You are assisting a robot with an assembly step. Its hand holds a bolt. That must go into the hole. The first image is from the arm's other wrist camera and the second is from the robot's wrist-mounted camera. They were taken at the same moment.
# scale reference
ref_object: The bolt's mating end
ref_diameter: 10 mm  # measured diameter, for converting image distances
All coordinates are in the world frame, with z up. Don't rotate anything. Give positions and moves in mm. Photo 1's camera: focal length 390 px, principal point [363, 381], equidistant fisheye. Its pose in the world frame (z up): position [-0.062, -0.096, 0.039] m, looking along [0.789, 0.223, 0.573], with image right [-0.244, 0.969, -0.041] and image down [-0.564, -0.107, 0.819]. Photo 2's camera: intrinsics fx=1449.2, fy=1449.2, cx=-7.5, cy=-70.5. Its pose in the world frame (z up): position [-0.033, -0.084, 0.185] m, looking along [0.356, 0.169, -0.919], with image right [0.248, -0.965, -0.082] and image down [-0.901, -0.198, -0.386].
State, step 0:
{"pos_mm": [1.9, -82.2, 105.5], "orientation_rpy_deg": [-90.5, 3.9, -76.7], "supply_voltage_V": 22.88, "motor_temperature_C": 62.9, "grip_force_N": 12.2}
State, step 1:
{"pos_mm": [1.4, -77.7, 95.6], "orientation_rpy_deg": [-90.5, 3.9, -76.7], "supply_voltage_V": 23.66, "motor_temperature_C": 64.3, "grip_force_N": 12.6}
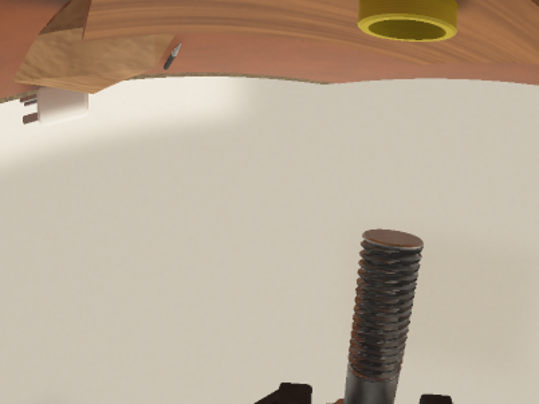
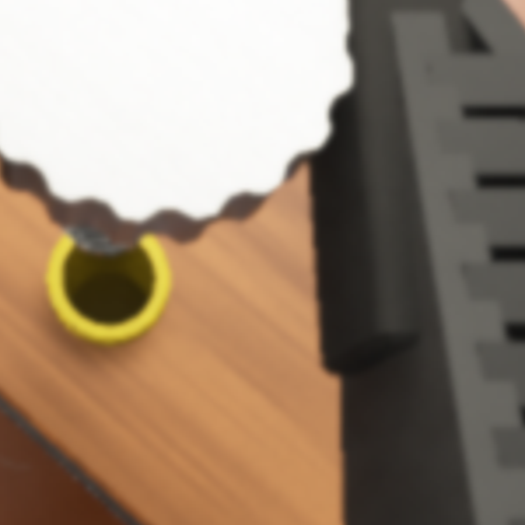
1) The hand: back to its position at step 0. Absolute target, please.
[1.9, -82.2, 105.5]
